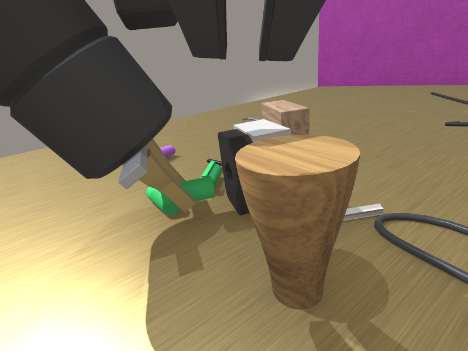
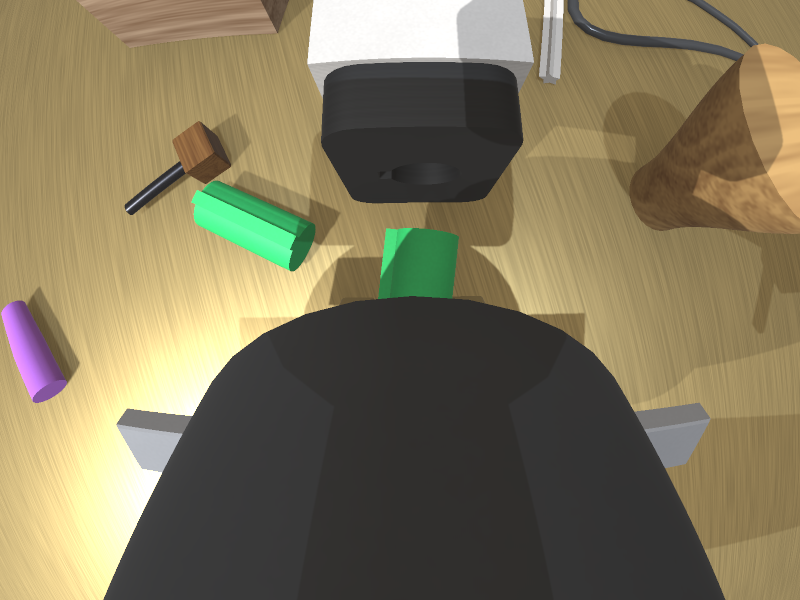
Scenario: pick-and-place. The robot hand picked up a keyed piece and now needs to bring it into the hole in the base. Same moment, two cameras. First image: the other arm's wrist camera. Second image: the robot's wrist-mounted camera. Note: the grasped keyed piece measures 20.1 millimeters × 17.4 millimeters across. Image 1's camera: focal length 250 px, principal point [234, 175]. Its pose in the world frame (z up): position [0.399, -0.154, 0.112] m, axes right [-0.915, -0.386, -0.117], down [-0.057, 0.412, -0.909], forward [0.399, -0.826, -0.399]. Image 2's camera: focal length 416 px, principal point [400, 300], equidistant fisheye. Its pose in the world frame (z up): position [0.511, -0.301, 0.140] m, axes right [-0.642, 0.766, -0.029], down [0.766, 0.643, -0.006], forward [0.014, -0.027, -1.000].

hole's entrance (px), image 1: [229, 173]
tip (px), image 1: [213, 186]
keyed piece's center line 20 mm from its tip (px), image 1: [188, 191]
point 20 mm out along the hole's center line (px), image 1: [205, 179]
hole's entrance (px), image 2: [425, 174]
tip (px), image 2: [427, 234]
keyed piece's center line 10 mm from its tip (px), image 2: [423, 269]
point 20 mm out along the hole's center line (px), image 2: [426, 248]
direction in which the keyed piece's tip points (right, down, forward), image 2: [0.11, -0.99, -0.01]
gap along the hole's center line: 15.0 mm
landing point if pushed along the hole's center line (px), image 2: [426, 182]
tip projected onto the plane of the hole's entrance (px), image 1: [230, 182]

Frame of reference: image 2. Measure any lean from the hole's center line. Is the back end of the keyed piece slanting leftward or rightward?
It slants leftward.

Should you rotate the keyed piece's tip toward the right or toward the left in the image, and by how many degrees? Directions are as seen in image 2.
Toward the left, 7°

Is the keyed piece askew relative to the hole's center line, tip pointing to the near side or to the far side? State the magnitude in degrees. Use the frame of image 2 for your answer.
1° to the near side

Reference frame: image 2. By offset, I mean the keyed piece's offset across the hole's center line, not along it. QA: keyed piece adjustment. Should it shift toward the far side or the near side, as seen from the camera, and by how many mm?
Near side, 7.2 mm

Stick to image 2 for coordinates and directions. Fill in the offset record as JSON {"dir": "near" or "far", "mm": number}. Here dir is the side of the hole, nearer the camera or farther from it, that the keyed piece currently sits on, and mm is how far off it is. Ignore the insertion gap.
{"dir": "far", "mm": 7.2}

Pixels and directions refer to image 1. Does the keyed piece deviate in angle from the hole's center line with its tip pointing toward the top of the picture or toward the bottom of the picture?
down

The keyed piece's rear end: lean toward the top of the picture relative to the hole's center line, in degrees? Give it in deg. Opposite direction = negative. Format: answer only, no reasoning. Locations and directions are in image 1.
2
